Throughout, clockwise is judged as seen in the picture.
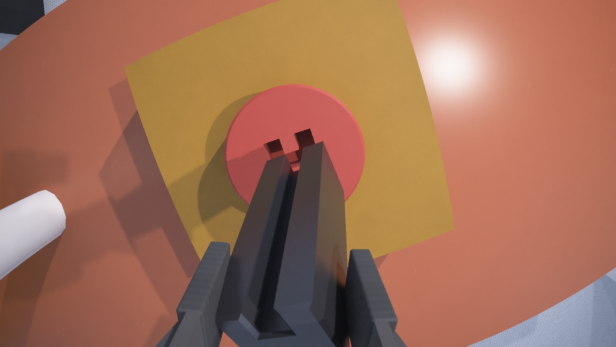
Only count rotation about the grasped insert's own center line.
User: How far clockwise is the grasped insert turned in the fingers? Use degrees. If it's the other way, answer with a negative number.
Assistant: -26
